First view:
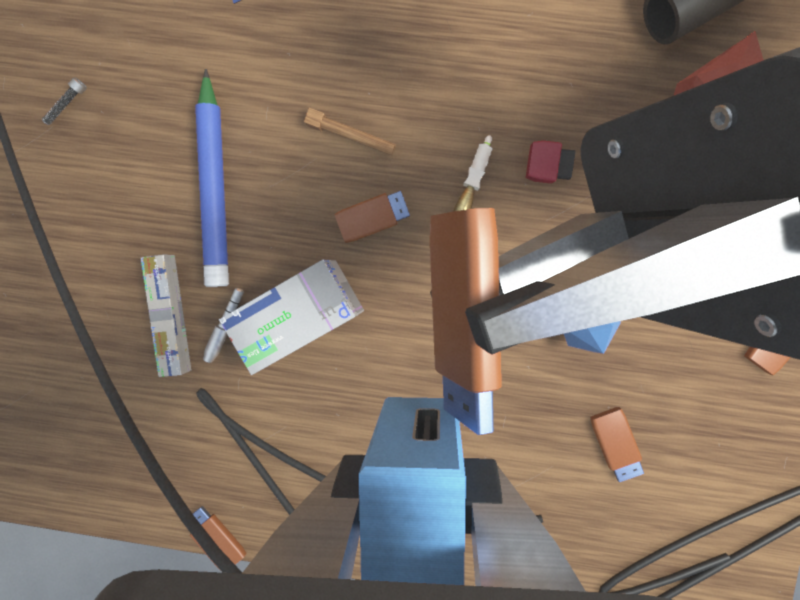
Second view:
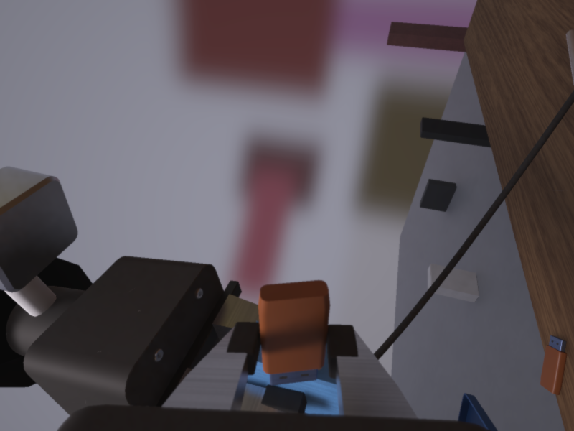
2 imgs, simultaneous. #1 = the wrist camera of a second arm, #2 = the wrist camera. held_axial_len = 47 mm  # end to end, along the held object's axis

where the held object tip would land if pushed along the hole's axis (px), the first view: (467, 423)
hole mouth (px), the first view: (427, 423)
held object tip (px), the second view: (293, 377)
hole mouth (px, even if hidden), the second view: (298, 357)

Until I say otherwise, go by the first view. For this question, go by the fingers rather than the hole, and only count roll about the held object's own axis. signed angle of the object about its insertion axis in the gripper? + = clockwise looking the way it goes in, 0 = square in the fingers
-10°

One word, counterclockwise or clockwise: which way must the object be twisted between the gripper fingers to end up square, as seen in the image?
clockwise

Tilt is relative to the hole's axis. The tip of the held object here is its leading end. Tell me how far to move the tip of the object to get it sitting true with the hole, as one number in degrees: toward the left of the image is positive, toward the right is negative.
2°
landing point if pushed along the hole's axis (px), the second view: (293, 379)
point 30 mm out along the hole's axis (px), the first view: (427, 294)

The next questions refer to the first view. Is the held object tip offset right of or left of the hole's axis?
right

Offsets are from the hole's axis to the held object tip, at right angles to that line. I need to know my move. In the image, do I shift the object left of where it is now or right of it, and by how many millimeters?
Left of it, 9.2 mm
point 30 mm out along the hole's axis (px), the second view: (299, 309)
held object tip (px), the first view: (467, 420)

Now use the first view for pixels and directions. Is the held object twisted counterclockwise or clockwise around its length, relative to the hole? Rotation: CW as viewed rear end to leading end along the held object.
counterclockwise

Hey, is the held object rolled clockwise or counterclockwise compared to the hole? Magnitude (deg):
counterclockwise, 24°
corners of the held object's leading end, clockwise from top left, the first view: (442, 409), (458, 406), (495, 432), (477, 436)
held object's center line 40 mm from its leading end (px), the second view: (294, 306)
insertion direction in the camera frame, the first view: [0.01, 0.99, 0.12]
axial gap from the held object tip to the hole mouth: 0.9 mm
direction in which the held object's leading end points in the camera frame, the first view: [0.05, 0.99, 0.12]
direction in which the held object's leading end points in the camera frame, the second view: [0.00, 0.83, 0.56]
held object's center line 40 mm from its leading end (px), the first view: (461, 245)
